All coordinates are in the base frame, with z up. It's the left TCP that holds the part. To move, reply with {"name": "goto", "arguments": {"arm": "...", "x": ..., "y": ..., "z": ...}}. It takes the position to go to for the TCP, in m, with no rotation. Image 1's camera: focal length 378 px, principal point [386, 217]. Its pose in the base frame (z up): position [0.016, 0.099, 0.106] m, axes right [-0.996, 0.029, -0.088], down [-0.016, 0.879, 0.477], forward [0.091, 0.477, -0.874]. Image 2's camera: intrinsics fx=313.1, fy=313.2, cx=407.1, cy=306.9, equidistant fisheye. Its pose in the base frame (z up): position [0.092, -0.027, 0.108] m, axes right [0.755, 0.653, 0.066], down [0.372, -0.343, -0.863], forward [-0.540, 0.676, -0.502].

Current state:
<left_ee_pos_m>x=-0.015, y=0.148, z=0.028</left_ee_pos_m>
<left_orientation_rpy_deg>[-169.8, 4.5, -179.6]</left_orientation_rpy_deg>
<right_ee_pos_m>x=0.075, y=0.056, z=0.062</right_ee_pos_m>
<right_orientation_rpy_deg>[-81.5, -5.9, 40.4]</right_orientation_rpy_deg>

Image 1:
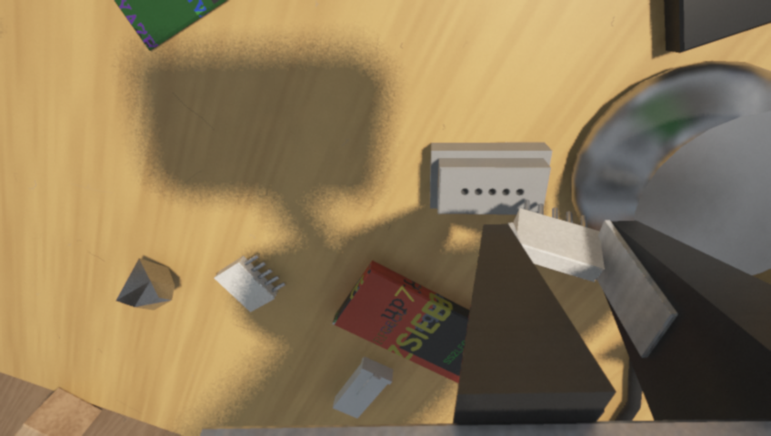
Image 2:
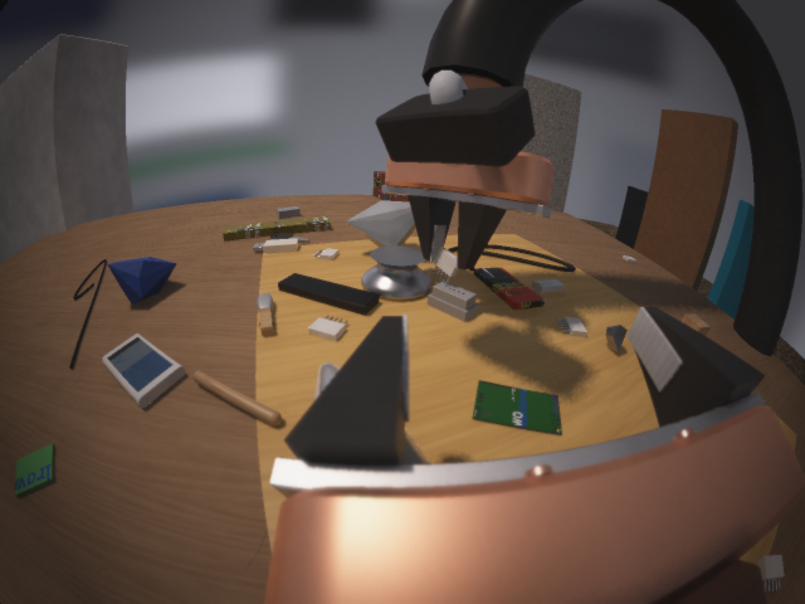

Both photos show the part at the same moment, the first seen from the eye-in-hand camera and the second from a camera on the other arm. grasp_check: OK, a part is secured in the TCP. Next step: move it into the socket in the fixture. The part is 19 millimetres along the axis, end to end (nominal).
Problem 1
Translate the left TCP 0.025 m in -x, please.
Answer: {"name": "goto", "arguments": {"arm": "left", "x": -0.040, "y": 0.148, "z": 0.028}}
